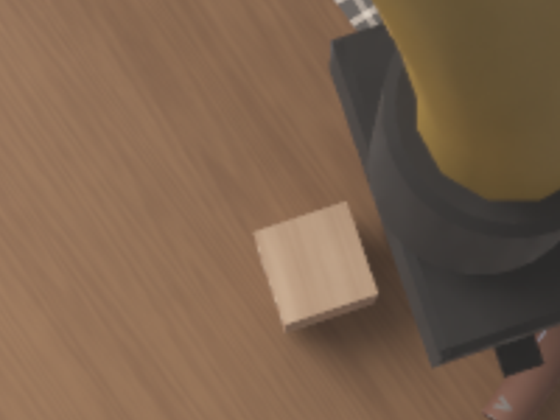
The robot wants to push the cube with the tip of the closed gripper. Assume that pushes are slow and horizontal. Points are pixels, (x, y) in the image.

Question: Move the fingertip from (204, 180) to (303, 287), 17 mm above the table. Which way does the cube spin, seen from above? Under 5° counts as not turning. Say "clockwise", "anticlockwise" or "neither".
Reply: anticlockwise
